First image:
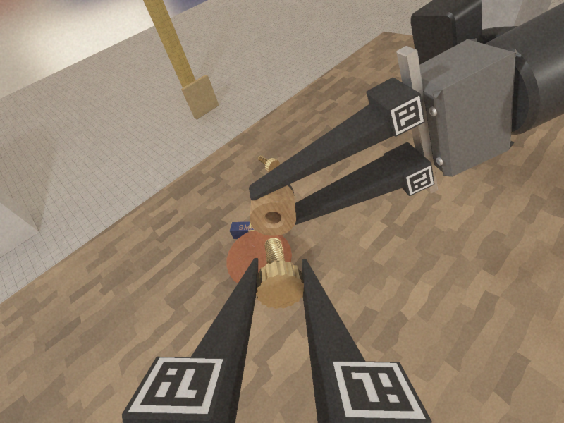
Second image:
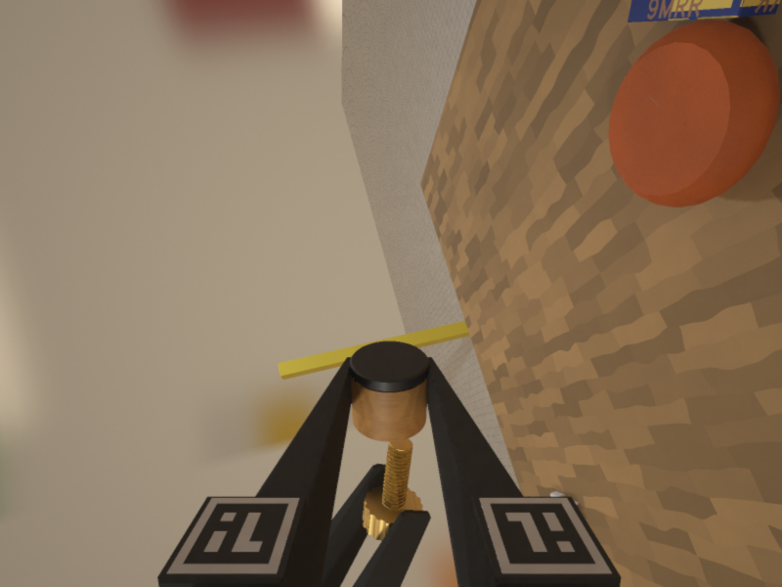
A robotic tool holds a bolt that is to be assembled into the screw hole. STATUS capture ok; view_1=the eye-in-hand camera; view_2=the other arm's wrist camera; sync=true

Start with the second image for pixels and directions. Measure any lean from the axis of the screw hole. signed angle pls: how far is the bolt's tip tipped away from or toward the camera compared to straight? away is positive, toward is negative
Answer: +9.7°
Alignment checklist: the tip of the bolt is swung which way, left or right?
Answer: right
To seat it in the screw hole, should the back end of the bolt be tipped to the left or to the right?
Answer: right
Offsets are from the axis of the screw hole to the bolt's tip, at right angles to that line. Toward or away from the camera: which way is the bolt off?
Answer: Away from the camera
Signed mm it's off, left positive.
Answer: -4.6 mm
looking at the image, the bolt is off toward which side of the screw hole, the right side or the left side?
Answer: the right side
